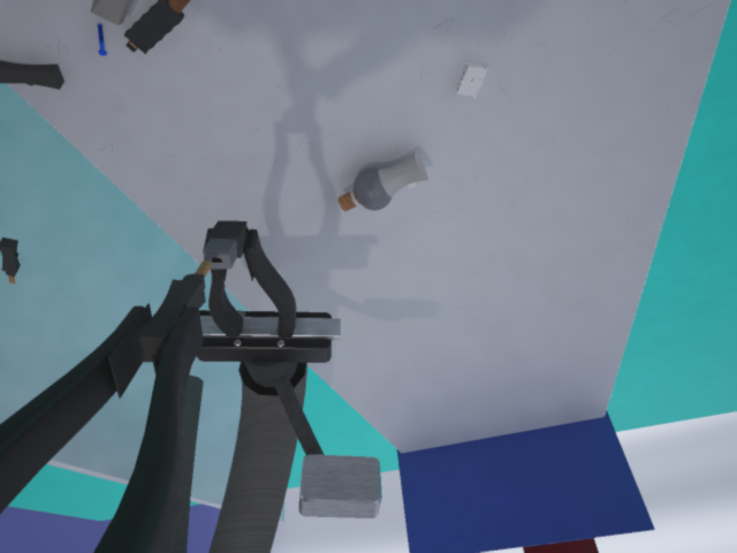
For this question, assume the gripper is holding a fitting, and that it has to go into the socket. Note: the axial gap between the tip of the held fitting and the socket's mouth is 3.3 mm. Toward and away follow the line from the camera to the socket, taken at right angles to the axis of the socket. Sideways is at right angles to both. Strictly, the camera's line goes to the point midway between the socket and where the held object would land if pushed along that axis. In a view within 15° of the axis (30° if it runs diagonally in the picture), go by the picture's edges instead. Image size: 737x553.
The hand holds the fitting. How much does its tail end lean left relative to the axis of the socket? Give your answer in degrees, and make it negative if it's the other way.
0

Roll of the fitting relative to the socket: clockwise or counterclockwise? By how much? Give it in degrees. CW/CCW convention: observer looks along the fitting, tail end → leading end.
Unclear from this view: somewhere between 21° clockwise and 8° counterclockwise. A closer look or another angle would help.

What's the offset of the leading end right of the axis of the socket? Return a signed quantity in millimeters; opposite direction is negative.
-3.6

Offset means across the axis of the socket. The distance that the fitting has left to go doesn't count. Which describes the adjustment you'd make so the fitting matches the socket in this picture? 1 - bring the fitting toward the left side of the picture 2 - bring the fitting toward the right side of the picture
2

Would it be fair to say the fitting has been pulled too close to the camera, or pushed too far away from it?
pushed

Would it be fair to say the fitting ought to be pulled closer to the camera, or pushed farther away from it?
pulled
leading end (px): (206, 263)
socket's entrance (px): (216, 260)
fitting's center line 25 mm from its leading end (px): (191, 287)
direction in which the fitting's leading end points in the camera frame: [-0.04, -0.45, 0.89]
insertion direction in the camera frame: [-0.04, -0.45, 0.89]
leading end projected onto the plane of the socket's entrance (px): (208, 260)
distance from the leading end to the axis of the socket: 4.4 mm
